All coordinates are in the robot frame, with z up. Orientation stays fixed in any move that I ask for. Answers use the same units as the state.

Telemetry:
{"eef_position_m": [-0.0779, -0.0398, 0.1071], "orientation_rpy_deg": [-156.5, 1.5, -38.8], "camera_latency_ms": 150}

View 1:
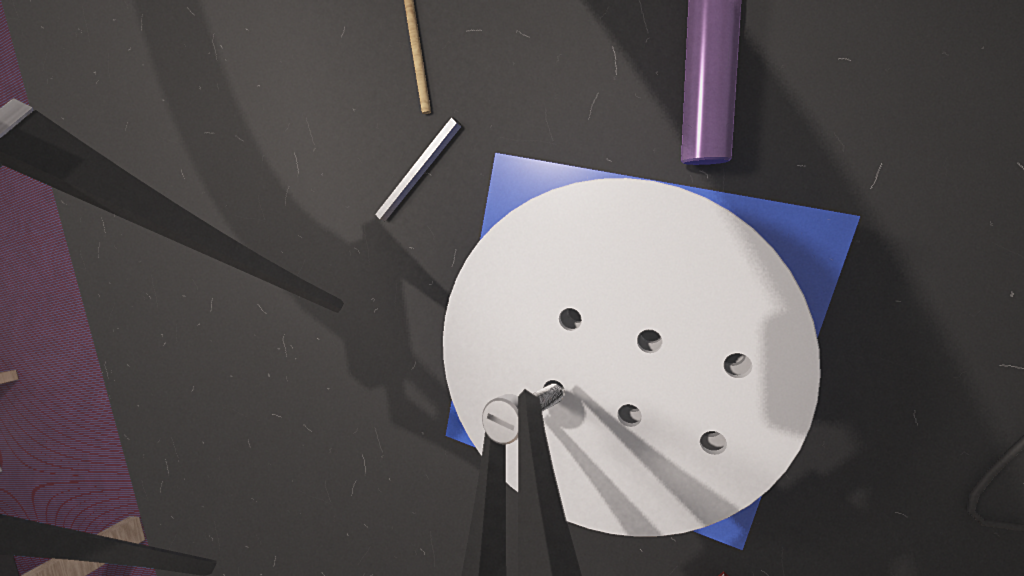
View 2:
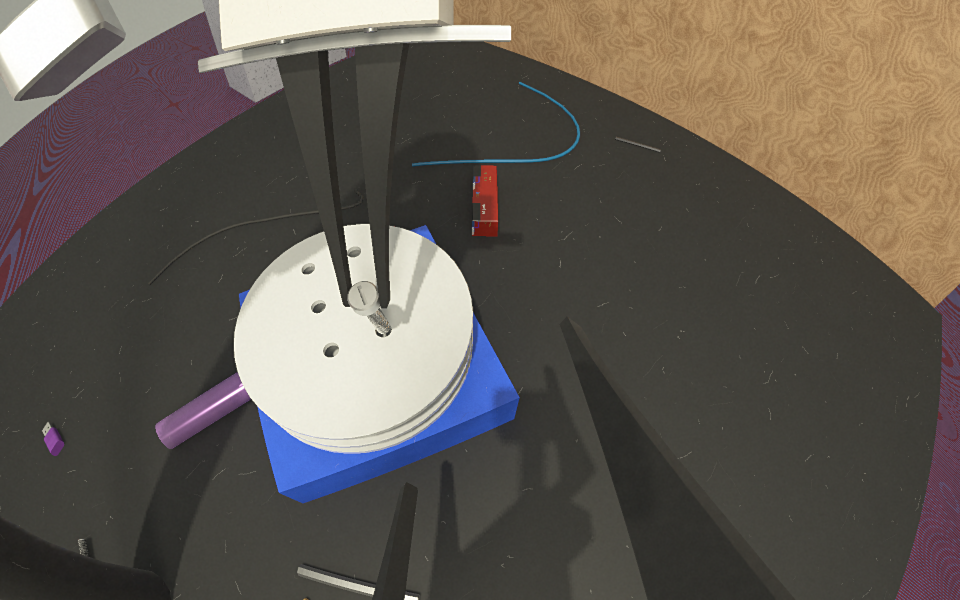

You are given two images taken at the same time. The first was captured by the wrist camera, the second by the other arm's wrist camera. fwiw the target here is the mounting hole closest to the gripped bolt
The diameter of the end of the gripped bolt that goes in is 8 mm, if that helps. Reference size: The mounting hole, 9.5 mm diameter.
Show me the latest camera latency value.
150 ms
